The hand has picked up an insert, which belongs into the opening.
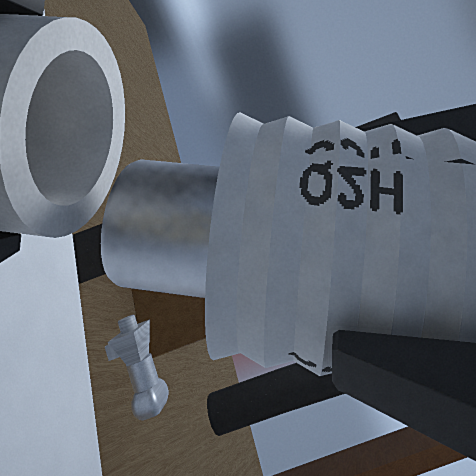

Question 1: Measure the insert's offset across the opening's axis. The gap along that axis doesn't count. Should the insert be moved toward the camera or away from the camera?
toward the camera
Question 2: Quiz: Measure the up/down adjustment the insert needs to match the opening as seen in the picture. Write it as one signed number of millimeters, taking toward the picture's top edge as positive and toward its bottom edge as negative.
+16.2 mm
